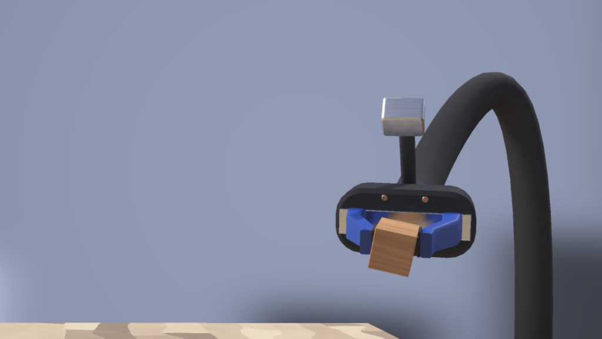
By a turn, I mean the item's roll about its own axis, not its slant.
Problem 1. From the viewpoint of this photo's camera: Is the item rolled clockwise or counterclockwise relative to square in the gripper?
clockwise
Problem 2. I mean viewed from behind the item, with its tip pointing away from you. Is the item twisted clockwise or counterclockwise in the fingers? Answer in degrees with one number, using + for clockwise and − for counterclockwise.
-10
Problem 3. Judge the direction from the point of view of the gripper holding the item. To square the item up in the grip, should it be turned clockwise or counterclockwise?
clockwise
